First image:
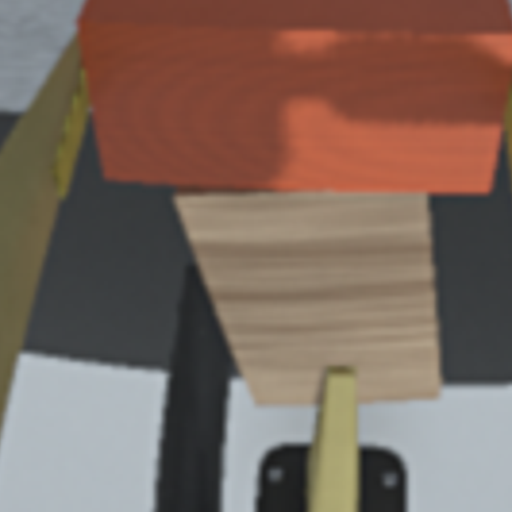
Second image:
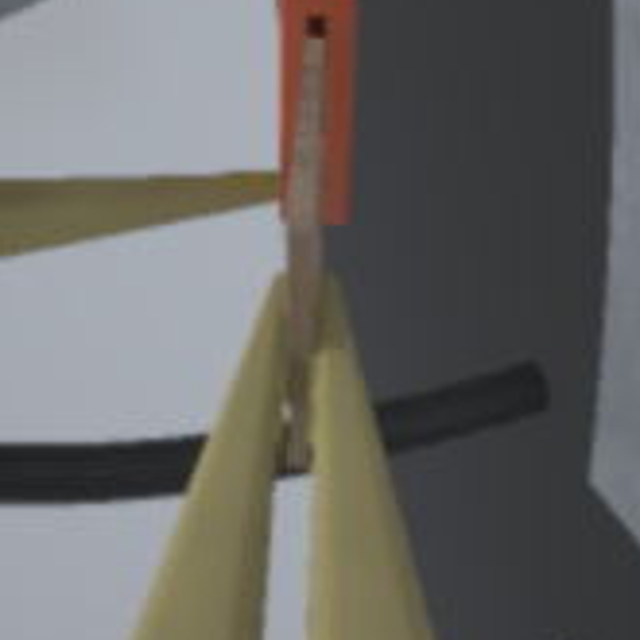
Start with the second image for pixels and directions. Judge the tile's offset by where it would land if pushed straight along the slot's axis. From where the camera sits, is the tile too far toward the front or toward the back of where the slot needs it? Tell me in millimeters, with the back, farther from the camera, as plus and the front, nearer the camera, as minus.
+3 mm
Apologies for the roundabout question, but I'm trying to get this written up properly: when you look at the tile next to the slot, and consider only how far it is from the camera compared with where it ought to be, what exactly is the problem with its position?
It's too far from the camera
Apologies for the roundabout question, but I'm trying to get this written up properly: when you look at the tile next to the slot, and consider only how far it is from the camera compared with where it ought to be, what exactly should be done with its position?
Move it closer to the camera
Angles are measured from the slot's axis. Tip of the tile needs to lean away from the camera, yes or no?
No
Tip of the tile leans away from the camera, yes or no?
Yes
